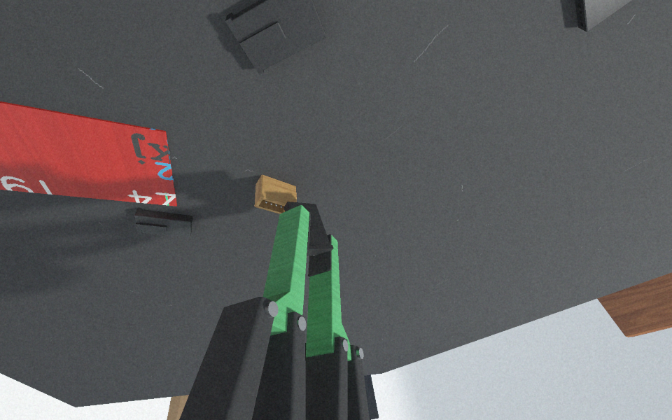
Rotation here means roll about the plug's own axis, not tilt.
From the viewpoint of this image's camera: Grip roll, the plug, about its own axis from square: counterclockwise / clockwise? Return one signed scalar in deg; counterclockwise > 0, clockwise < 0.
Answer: 31
